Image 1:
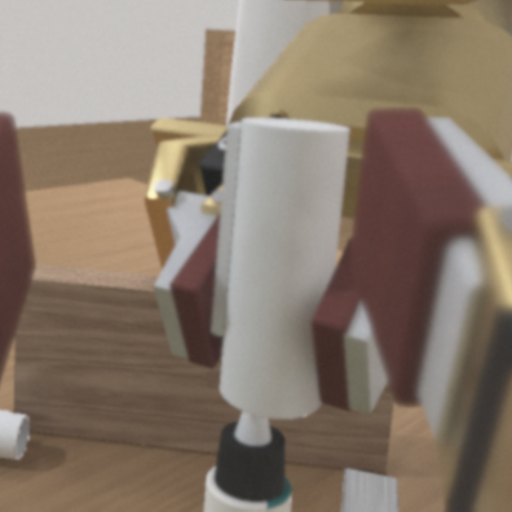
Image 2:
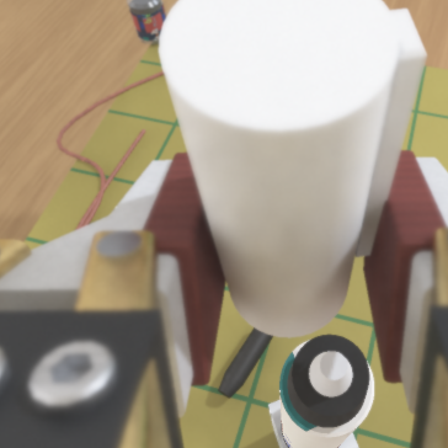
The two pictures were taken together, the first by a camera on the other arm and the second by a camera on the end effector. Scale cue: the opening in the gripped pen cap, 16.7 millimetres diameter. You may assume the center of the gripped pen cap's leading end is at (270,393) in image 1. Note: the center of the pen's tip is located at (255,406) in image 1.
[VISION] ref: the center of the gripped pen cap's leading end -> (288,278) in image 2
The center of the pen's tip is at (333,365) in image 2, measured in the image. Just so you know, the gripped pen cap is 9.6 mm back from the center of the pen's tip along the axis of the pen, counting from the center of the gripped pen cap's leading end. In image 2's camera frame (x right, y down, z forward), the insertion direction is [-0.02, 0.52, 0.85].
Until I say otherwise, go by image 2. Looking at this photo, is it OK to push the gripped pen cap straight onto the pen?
No. Shift the gripped pen cap 9.6 mm to the right and 10.9 mm toward the viewer. Then push it straight on.
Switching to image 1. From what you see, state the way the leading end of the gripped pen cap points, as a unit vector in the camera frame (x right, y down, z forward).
[-0.08, 0.99, 0.12]
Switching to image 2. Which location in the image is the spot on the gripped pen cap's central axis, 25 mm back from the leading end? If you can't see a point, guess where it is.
(285,204)
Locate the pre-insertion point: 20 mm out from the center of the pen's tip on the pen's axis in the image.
(344,334)
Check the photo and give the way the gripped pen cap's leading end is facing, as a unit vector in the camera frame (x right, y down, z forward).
[0.00, 0.54, 0.84]
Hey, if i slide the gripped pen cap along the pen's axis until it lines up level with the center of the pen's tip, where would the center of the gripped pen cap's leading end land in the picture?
(288,296)
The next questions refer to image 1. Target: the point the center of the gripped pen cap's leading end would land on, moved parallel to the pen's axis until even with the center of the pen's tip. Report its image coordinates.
(266,440)
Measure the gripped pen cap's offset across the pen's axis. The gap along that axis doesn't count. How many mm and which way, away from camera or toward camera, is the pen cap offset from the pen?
14.2 mm toward the camera.
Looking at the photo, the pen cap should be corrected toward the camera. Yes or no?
No
